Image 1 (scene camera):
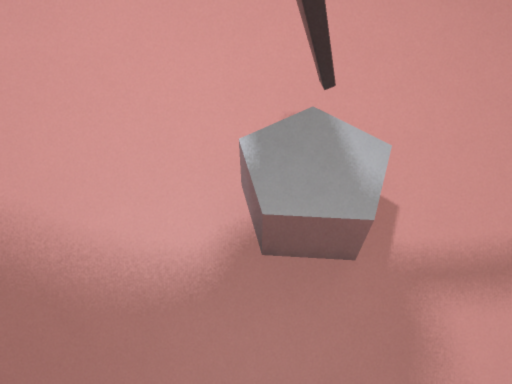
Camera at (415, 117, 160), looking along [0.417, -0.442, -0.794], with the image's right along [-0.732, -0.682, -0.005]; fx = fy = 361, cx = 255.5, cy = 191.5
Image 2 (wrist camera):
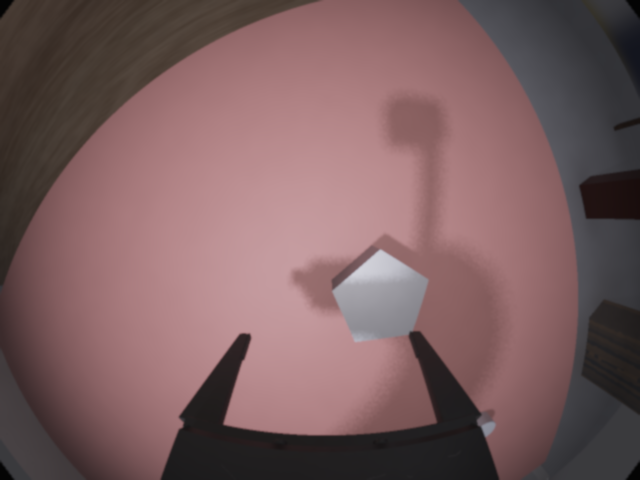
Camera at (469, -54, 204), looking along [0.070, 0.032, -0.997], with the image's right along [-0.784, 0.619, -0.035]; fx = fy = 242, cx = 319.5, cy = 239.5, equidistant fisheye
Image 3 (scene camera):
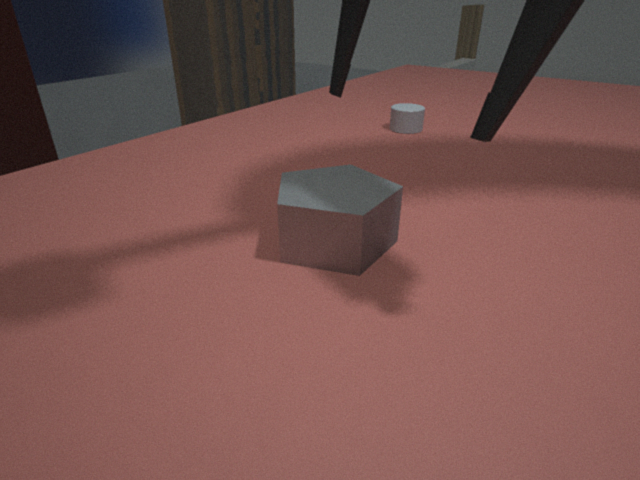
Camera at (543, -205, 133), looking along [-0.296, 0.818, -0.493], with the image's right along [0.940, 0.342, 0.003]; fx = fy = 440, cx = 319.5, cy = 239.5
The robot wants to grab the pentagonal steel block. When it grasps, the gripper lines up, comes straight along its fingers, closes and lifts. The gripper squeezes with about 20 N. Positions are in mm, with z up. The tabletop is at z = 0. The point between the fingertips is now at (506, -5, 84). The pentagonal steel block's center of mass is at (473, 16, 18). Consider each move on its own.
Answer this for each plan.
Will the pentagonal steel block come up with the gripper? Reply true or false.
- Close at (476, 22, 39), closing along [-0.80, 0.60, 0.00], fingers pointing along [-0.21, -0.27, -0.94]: false
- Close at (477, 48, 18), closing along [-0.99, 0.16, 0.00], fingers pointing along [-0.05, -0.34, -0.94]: false
